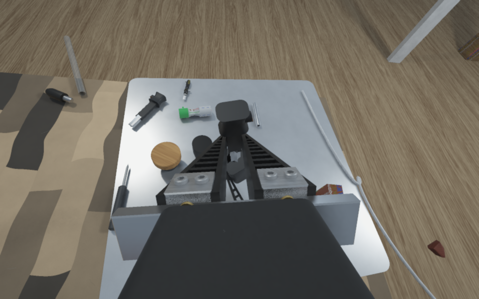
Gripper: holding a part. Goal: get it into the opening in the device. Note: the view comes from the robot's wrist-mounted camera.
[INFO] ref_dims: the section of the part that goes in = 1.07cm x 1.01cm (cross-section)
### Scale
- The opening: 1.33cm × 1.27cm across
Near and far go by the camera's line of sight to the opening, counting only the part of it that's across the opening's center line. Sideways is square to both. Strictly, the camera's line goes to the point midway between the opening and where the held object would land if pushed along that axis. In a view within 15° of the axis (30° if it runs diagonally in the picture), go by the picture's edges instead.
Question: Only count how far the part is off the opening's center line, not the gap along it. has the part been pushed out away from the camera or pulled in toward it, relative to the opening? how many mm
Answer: pulled in toward the camera, 11.3 mm

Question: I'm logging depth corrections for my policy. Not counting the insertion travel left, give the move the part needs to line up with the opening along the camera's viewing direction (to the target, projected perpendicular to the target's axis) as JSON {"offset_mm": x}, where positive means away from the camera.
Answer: {"offset_mm": 11.3}

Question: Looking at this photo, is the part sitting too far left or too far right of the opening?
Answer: It's sitting too far right.

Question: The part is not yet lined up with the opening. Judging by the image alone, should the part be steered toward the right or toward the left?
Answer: Toward the left

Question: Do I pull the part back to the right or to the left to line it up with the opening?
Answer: left

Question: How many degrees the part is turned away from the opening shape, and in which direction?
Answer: 19° clockwise

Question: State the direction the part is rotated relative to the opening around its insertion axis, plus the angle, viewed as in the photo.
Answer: clockwise, 19°

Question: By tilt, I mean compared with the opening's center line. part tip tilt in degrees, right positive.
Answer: -7

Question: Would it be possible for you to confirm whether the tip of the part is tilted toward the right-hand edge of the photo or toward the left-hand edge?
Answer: It is tilted toward the left-hand edge.

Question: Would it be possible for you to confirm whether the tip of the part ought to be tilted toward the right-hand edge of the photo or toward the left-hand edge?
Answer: It ought to be tilted toward the right-hand edge.

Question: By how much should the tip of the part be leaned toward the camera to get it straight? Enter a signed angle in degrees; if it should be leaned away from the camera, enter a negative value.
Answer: -2°

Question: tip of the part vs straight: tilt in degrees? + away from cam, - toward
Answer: -2°
